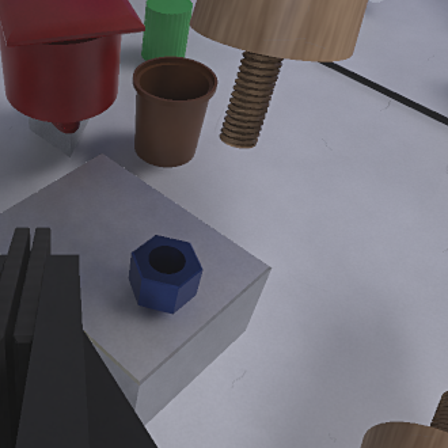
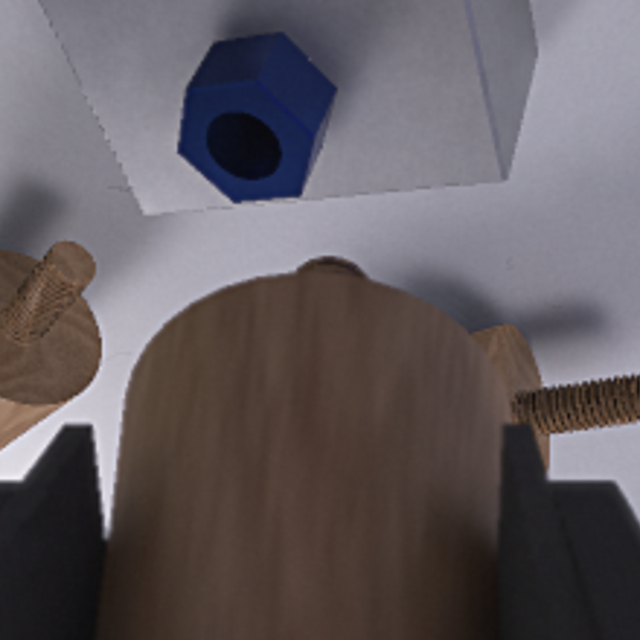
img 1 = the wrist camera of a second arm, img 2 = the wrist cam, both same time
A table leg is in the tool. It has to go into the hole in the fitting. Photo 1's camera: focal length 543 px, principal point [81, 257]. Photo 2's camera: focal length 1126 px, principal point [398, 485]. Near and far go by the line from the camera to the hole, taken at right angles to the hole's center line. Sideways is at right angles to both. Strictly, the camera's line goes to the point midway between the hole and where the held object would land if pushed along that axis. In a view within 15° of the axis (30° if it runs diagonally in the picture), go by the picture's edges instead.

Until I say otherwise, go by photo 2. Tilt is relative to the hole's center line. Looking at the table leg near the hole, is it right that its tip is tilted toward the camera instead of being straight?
No
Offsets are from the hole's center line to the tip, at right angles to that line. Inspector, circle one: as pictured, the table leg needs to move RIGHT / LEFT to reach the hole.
Left
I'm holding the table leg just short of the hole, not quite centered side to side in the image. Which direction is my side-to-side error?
Rightward.
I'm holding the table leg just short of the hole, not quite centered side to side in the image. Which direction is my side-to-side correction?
Leftward.
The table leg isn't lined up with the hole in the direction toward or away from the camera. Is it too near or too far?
Too near
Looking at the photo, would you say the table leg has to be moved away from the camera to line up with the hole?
Yes
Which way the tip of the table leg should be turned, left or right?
It should be turned to the right.
